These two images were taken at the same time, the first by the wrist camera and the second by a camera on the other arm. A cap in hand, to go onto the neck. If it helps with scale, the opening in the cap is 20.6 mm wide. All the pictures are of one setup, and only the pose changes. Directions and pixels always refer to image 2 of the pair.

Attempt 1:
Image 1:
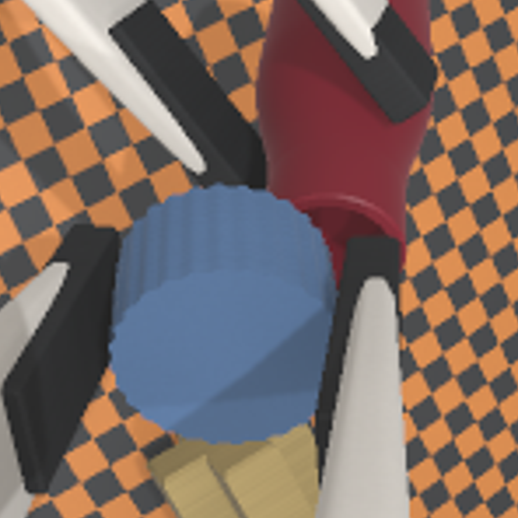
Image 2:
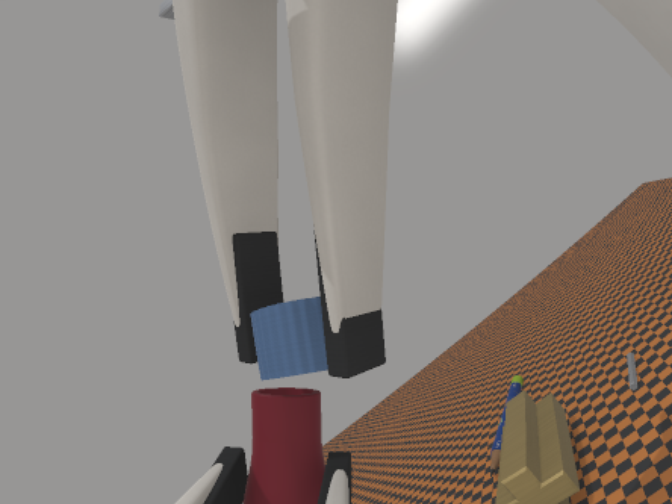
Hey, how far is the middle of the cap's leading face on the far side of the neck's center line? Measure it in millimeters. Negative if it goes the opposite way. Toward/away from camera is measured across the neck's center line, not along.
-10.7
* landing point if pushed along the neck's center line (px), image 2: (313, 396)

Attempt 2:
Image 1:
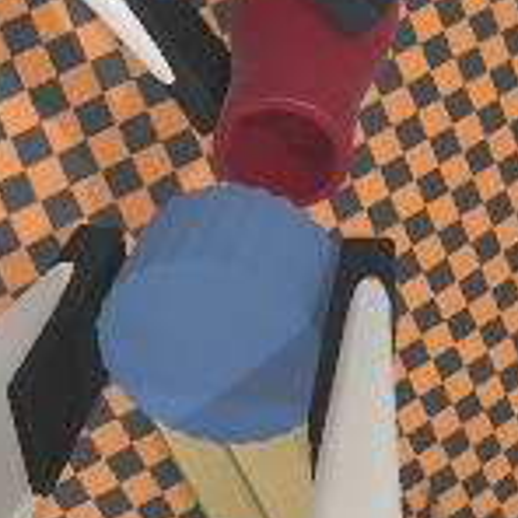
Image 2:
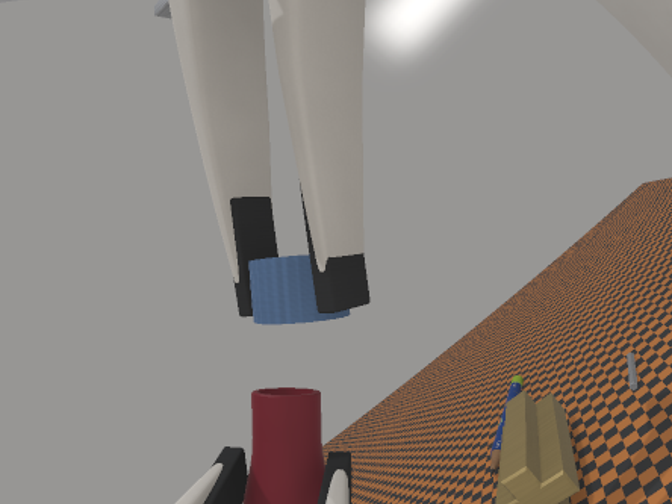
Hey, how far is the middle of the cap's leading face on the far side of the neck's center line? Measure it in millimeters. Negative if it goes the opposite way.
0.4
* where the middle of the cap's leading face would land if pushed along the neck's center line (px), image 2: (301, 391)

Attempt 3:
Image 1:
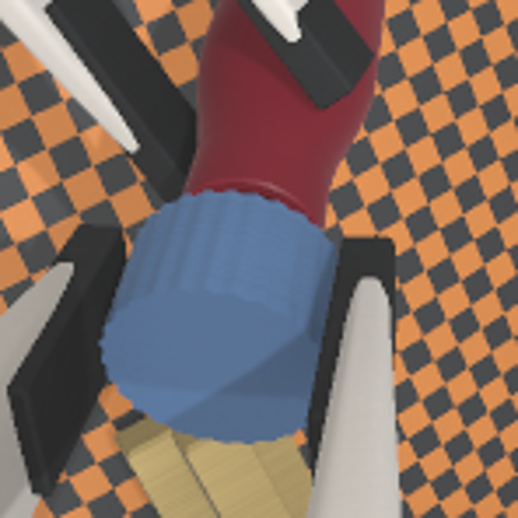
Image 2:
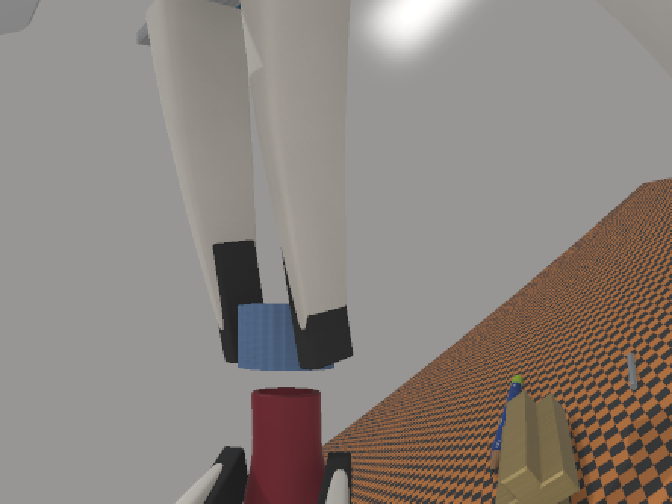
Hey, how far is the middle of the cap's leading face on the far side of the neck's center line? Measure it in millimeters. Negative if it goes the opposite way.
0.0
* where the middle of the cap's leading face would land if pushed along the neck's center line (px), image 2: (286, 391)
